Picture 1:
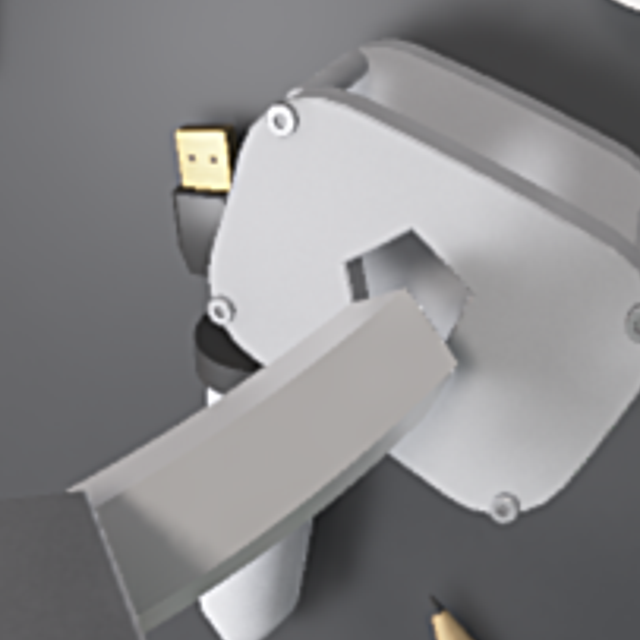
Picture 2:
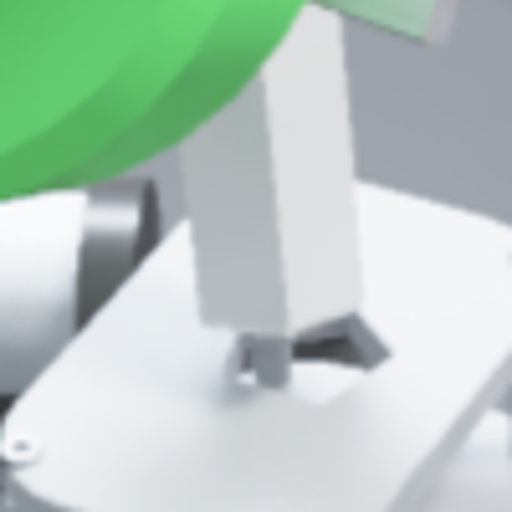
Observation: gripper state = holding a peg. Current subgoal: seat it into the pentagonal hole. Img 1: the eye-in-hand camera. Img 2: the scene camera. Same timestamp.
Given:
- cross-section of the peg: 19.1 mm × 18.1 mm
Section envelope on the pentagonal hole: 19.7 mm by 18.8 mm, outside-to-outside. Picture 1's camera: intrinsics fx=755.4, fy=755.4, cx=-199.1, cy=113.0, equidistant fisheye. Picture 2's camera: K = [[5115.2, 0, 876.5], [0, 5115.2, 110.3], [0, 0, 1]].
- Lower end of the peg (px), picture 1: [404, 346]
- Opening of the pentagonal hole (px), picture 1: [404, 299]
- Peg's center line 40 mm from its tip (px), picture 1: [166, 527]
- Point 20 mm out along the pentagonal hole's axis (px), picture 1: [346, 379]
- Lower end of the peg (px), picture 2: [280, 312]
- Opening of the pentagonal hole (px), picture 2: [306, 347]
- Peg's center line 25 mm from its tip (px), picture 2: [259, 104]
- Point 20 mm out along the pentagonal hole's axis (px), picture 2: [301, 207]
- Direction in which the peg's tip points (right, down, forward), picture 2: [0.06, 0.95, 0.31]
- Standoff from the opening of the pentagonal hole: 7.2 mm
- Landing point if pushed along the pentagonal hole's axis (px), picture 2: [282, 362]
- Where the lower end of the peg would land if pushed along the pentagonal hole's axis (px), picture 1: [421, 319]
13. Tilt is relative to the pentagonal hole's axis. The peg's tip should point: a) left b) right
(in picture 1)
a
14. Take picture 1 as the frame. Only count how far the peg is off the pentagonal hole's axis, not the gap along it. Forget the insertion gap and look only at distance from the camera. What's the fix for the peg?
Move it toward the camera.
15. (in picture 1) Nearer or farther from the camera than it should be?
farther
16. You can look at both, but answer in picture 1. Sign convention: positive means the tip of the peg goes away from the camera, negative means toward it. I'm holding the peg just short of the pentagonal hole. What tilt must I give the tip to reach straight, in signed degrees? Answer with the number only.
13
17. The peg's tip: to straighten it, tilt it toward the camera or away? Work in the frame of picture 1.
Away, by 13°.
